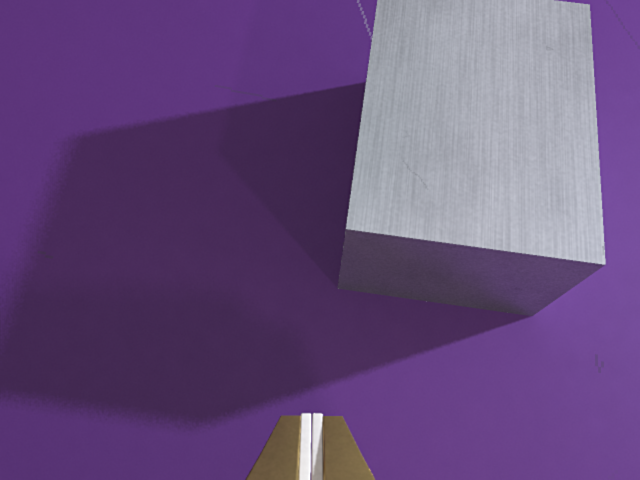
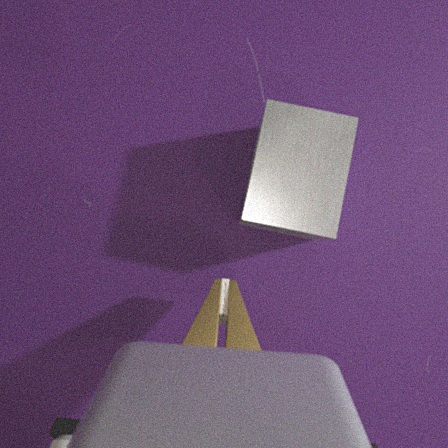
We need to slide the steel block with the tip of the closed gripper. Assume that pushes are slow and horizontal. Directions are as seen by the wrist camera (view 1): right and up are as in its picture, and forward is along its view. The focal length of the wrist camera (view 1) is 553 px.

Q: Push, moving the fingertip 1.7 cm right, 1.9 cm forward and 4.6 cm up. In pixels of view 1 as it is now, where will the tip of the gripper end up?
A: [383, 213]

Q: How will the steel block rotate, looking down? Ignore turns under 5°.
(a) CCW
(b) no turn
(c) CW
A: c

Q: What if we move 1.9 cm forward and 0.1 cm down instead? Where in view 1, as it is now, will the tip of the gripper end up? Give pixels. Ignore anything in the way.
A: [312, 409]
